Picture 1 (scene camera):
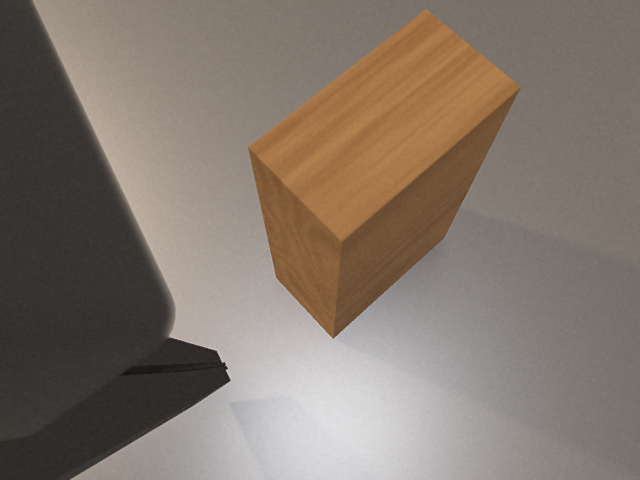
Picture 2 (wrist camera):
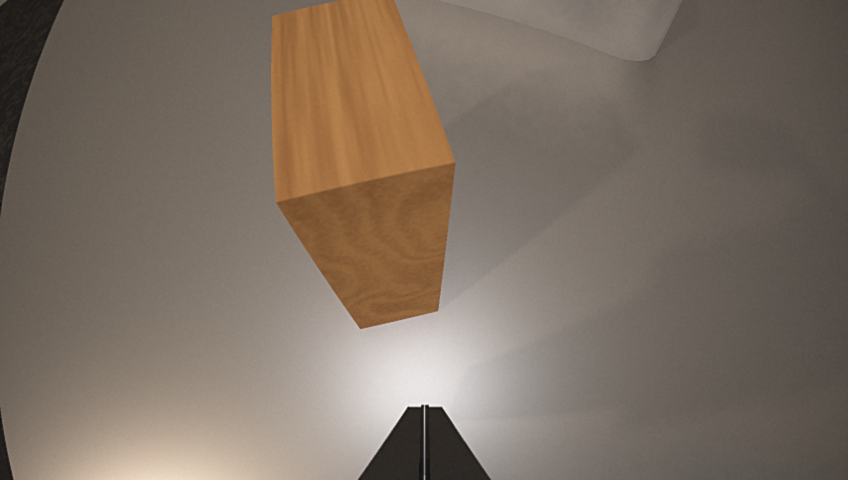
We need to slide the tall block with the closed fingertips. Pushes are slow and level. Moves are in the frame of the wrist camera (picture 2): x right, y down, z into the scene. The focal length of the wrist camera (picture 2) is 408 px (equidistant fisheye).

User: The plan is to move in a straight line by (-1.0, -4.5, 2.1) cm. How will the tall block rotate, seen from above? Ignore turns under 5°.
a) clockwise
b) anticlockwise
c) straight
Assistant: c

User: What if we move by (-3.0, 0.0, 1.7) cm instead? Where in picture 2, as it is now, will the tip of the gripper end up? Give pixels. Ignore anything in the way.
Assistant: (340, 402)

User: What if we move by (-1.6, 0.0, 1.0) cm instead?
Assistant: (379, 412)

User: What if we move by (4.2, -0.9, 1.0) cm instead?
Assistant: (546, 385)

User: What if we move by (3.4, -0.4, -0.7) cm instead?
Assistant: (536, 420)

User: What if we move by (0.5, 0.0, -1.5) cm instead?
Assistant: (440, 447)
